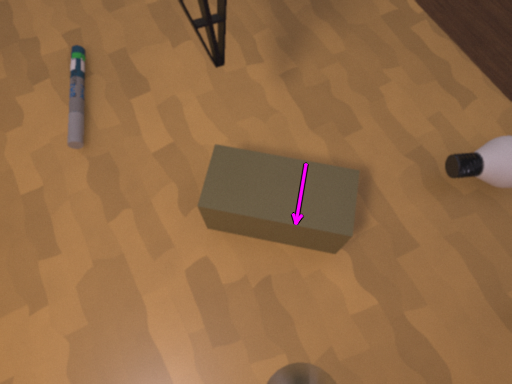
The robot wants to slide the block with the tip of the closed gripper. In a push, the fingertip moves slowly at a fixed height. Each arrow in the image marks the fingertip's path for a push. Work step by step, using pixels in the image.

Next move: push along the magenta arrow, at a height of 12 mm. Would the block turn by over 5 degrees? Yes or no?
Center of mass: [277, 201]
Path: [306, 164] to [296, 222]
Looking along the push, its line passes 22 mm left of the center of mass.
Pushing on the left turns it clockwise.
Answer: Yes
